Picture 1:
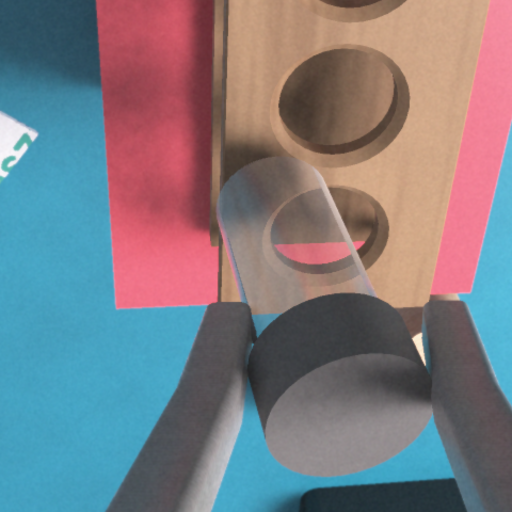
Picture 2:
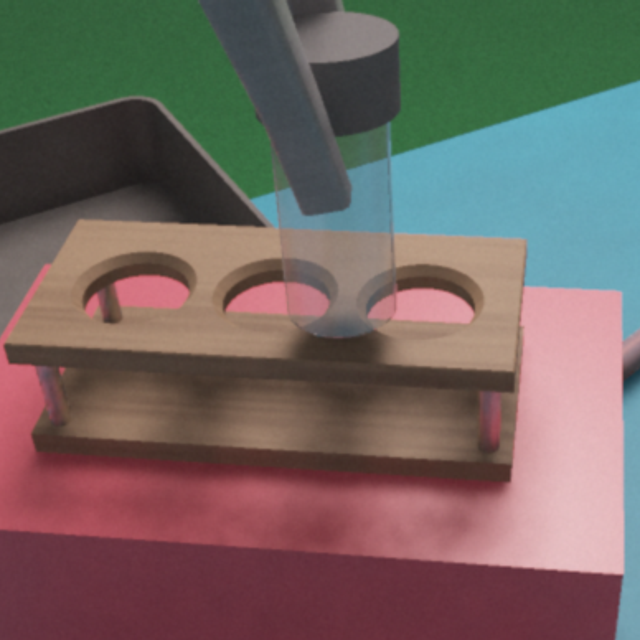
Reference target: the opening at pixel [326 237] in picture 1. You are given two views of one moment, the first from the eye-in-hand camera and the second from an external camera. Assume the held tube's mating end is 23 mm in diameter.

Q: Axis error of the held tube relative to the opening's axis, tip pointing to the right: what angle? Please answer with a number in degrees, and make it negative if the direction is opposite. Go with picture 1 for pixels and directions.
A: -5
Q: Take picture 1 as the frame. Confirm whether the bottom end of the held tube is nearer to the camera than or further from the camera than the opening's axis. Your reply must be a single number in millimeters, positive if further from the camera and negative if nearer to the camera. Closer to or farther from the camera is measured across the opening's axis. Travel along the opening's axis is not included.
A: -18
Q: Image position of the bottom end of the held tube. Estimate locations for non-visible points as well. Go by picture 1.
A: x=271, y=201
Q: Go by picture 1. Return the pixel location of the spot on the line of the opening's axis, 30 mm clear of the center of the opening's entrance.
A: x=351, y=332
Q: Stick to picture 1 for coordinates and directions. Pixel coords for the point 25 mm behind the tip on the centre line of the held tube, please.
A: x=300, y=280
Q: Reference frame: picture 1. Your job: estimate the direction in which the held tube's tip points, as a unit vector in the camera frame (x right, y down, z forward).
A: [-0.25, -0.60, 0.76]
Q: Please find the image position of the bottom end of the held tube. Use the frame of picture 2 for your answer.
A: x=342, y=311
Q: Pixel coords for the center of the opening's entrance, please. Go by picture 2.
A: x=420, y=300
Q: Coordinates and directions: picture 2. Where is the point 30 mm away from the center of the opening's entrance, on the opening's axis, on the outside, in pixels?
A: x=416, y=181
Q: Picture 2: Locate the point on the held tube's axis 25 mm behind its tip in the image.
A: x=334, y=203
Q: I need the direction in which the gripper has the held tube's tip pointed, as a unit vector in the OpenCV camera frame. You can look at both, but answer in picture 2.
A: [0.03, 0.82, 0.58]
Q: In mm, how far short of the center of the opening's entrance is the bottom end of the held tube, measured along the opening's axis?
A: 6 mm
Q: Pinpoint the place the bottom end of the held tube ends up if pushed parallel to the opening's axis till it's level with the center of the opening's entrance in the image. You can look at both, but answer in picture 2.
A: x=344, y=334
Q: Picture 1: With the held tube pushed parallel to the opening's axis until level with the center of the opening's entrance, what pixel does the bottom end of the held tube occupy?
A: x=268, y=184
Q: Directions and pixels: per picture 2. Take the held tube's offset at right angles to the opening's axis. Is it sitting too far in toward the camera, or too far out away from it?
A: Too far in toward the camera
